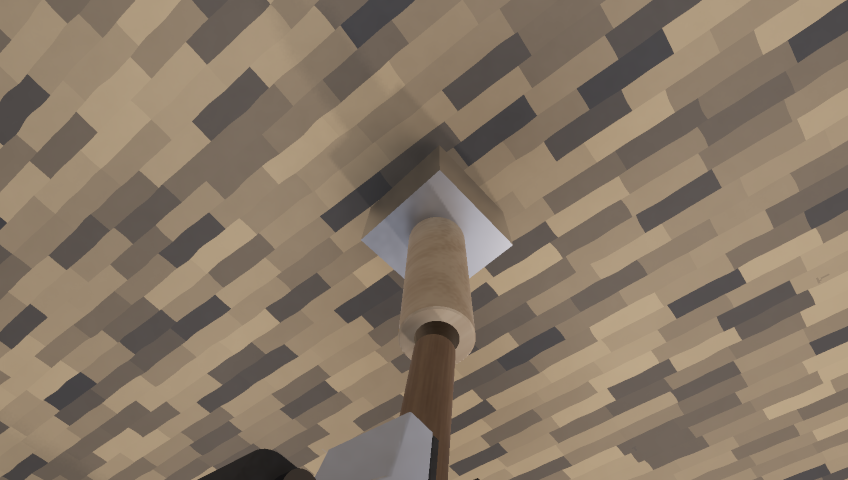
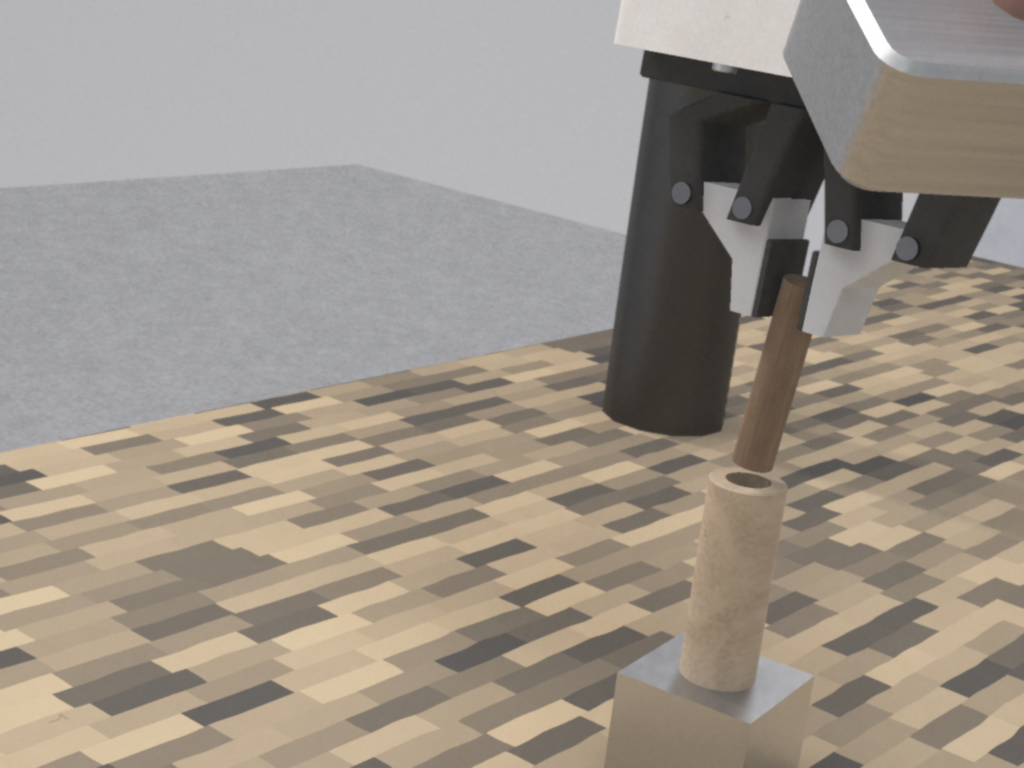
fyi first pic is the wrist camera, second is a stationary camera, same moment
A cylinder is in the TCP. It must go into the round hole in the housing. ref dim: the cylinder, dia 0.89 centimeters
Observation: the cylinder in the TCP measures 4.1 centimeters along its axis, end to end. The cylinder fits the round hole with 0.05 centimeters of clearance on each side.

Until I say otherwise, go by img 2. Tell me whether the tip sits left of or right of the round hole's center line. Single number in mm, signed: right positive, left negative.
0.2
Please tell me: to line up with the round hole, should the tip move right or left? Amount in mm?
0.2 mm left
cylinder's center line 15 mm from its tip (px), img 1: [428, 399]
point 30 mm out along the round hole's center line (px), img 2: [770, 344]
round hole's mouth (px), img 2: [748, 480]
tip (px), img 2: [752, 463]
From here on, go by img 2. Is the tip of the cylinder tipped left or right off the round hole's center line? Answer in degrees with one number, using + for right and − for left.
-6
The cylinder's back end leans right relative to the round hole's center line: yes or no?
yes
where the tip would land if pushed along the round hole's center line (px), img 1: [434, 341]
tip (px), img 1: [434, 352]
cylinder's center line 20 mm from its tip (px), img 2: [777, 377]
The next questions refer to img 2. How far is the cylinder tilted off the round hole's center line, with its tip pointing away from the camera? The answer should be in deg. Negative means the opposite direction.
5
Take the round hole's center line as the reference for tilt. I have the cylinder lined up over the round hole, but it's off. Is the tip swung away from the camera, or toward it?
Away from the camera.
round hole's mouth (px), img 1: [436, 339]
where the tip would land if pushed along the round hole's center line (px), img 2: [749, 479]
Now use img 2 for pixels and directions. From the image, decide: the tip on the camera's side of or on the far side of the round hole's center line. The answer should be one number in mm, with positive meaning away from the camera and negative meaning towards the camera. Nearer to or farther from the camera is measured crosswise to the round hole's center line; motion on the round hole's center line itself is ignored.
0.7
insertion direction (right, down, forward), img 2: [-0.11, 0.95, 0.28]
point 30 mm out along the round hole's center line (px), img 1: [436, 458]
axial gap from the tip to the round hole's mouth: 3.7 mm
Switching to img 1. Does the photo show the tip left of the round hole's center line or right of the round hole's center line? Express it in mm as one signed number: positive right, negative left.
-0.5
